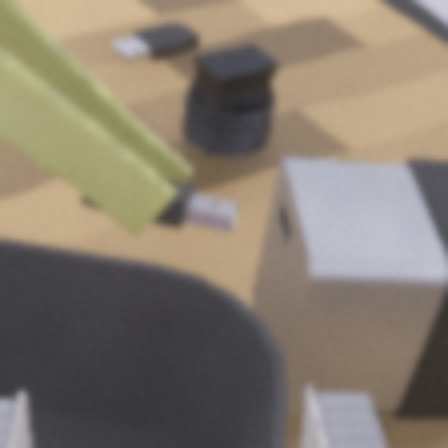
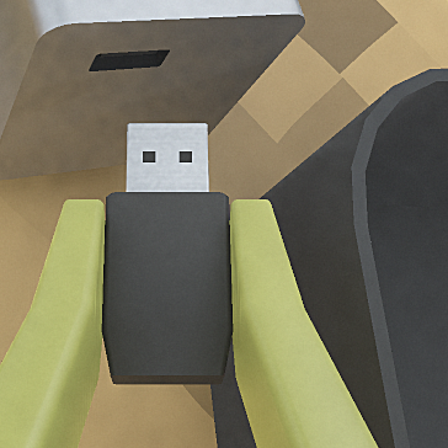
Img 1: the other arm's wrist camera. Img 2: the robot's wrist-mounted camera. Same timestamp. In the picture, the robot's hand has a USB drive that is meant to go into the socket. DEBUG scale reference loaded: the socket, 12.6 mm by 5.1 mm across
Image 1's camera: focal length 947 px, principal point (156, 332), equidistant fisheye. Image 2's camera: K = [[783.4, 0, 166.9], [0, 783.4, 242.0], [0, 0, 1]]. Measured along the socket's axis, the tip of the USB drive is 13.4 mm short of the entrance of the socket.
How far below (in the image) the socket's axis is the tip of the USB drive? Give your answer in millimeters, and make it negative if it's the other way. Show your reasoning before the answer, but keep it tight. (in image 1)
Tip at (235, 218), socket at (284, 222)
Gap along the axis ≈ 13.4 mm
Pushed straight in, it lands at (287, 220)
Its miss has a component of 2.0 px up in the image
Scale that way ≈ 3.92 px/mm
Offset = 2.0 / 3.92 = 0.5 mm
Answer: -0.5
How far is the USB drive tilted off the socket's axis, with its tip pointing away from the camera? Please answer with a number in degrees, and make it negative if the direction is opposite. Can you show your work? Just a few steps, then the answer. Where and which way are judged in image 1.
If it were straight, the USB drive would be seen about 80° from end-on
It's seen about 93° from end-on
Its tail end leans 93 - 80 = 13° away from the camera, so its tip points toward the camera
Answer: -13
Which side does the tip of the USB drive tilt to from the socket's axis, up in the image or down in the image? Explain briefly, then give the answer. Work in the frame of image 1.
Tip at (235, 218)
10 mm back along its center line: (196, 209)
If it were straight, that would be at (195, 216)
The difference has a component of 7.5 px up in the image
At about 3.98 px/mm, that's 7.5 / 3.98 = 1.9 mm
Its tail end leans asin(1.9 / 10) = 11° that way, so its tip points down in the image
Answer: down
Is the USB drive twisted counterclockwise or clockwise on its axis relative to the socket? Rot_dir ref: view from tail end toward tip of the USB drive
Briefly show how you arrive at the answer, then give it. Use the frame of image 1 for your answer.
Across its tip, its midline runs from (233, 226) to (237, 209)
Matched to the socket, that would run from (233, 225) to (236, 211)
So it's rolled about 21° counterclockwise
Answer: counterclockwise
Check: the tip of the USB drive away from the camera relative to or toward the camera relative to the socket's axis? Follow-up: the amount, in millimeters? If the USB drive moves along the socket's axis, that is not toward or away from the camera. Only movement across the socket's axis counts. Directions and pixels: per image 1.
toward, 2.5 mm
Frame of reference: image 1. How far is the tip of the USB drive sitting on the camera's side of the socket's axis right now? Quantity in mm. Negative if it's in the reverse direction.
+2.5
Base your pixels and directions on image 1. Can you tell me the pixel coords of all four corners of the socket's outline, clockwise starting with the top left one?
(282, 199), (290, 230), (286, 246), (279, 215)
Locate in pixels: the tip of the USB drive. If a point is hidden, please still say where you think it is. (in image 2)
(167, 129)
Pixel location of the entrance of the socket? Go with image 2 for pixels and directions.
(129, 60)
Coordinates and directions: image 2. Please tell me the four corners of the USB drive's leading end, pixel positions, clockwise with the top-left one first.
(127, 122), (207, 122), (206, 137), (128, 137)
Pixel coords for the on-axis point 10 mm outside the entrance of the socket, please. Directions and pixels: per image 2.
(147, 117)
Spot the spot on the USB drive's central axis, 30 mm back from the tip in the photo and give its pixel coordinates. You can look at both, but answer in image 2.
(167, 321)
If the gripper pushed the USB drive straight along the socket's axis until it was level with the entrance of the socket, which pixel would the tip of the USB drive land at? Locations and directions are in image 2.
(143, 53)
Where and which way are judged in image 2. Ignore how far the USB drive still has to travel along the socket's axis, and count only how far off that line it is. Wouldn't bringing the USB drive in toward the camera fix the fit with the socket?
No
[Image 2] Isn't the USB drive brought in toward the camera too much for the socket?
Yes
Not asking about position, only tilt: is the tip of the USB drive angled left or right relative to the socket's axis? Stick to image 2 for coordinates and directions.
right
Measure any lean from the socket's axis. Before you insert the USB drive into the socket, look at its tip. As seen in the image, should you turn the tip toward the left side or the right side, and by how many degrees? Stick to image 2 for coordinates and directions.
The left side, 15 degrees
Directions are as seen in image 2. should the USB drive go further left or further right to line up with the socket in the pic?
further left
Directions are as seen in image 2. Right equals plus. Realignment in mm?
-2.4 mm
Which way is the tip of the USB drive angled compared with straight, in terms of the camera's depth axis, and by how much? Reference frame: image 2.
Away from the camera, 8°
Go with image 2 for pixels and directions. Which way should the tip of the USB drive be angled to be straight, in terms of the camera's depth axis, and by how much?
Toward the camera, 8°
